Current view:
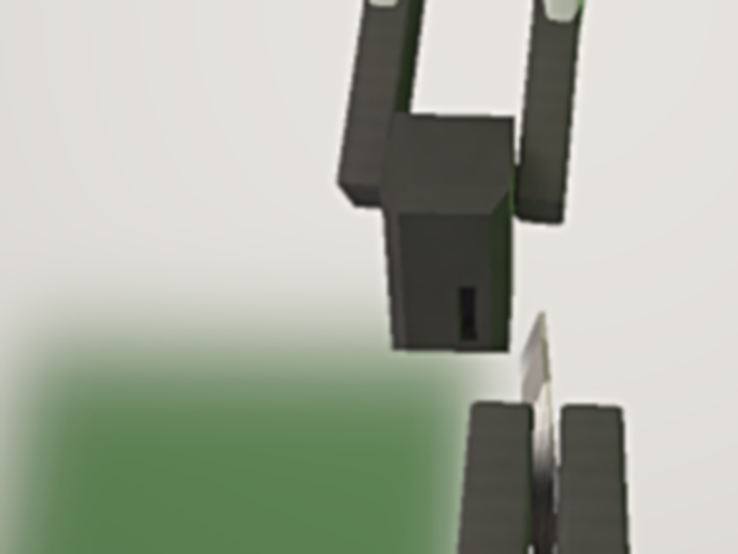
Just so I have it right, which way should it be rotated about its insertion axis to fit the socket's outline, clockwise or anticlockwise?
Anticlockwise
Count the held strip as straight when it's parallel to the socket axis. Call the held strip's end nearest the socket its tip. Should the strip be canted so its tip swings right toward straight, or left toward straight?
Right
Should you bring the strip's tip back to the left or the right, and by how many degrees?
The right, 5°
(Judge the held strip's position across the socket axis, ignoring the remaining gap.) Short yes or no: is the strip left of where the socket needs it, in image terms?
No
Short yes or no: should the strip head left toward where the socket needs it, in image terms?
Yes
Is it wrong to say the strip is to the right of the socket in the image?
No
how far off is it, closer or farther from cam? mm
closer, 3.2 mm
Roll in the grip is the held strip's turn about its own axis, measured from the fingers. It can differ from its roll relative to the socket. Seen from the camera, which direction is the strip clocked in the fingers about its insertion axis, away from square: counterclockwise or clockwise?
clockwise
